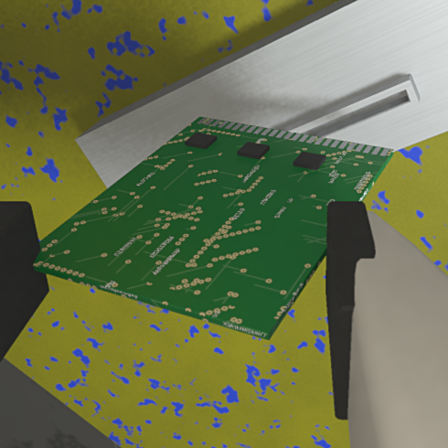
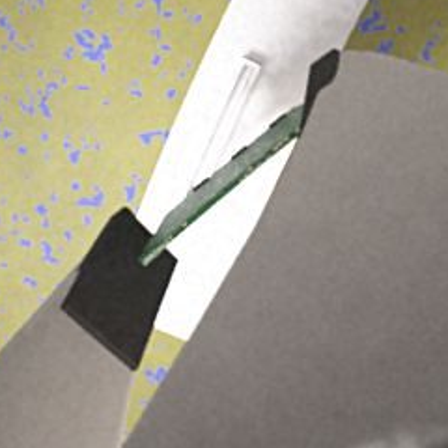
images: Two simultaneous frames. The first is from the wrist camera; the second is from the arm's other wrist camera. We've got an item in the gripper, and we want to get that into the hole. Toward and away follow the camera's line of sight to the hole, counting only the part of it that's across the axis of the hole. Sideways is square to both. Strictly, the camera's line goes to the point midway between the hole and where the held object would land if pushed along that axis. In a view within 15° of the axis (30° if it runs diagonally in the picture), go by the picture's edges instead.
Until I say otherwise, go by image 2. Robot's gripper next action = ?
Tilt the item's back end 8 degrees left and 13 degrees down in the image, pivoting on its leading end. Turn it 26 degrees counterclockwise, as seen from its back end. Move the item 6 mm left and 3 mm up in the image. Then guide it straight in.
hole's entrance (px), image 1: [315, 134]
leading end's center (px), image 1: [291, 134]
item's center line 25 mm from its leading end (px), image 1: [242, 184]
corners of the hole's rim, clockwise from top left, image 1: [231, 163], [405, 90], [409, 100], [236, 172]
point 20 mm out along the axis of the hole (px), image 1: [302, 163]
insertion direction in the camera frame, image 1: [0.18, -0.53, 0.83]
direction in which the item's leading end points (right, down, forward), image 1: [0.41, -0.57, 0.71]
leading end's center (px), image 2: [229, 162]
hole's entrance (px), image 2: [215, 138]
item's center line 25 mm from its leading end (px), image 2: [233, 166]
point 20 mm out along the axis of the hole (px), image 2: [208, 153]
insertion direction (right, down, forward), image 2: [-0.10, -0.31, 0.94]
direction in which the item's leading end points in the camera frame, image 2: [-0.23, -0.09, 0.97]
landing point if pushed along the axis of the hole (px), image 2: [234, 147]
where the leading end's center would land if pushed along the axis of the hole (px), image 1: [304, 109]
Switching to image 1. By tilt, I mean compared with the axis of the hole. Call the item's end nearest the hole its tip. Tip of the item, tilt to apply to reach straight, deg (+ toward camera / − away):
-11°
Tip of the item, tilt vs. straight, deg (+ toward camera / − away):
11°
